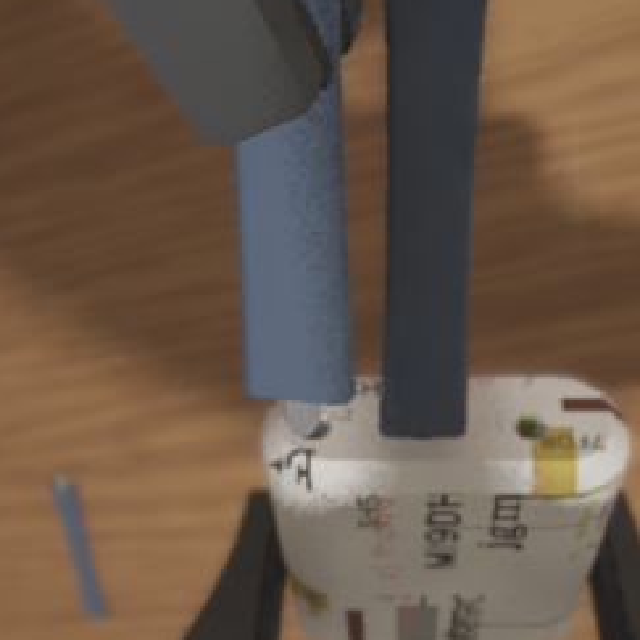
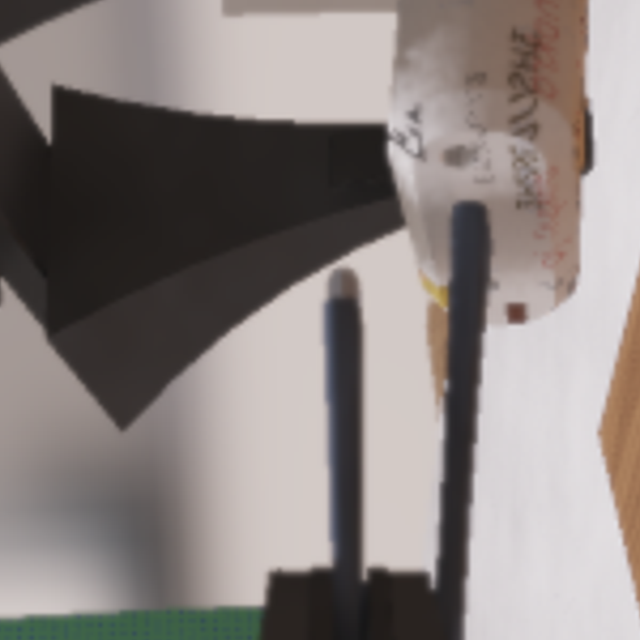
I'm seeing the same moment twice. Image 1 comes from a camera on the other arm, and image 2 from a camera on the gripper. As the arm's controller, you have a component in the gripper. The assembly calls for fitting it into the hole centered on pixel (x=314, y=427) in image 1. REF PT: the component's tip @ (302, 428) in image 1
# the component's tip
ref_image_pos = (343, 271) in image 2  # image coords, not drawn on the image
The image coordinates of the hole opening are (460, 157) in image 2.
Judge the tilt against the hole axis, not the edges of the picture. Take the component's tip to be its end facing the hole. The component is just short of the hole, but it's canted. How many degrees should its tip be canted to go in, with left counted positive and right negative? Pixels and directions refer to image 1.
-4°
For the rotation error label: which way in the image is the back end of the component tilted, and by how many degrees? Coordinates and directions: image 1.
Right, 4°
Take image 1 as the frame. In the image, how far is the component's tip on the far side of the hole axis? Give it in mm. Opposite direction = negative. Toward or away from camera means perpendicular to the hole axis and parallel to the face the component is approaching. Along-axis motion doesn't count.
-10.0
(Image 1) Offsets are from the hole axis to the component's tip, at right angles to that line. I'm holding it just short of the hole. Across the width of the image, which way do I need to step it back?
To the right.
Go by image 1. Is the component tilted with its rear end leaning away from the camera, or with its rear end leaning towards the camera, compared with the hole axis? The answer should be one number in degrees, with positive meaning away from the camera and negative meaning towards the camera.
4
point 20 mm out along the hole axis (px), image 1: (295, 274)
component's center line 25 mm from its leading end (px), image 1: (289, 159)
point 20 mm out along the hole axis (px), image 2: (448, 359)
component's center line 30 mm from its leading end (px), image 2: (348, 592)
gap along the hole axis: 11.0 mm
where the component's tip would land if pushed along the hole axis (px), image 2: (352, 164)
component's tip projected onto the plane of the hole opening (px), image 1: (312, 501)
